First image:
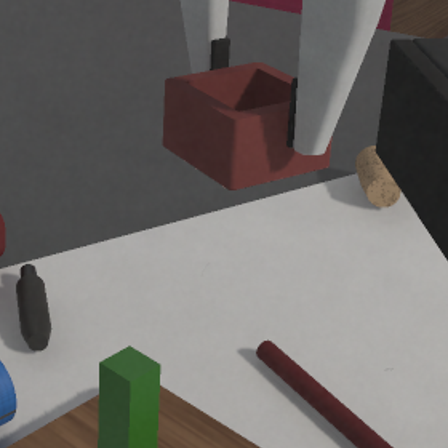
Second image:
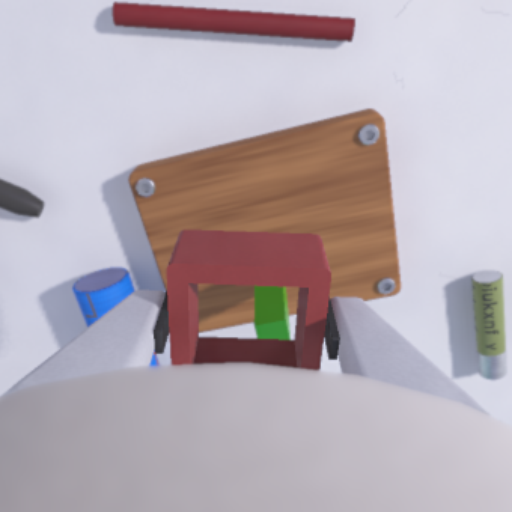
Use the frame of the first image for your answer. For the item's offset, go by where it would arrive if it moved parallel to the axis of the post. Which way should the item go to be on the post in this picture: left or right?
left

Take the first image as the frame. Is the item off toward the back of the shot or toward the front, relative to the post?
Toward the back

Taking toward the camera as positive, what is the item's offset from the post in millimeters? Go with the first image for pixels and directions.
-24.9 mm

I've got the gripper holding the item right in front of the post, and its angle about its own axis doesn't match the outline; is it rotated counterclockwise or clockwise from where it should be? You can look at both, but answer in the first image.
It's rotated 14.9° clockwise from where it should be.
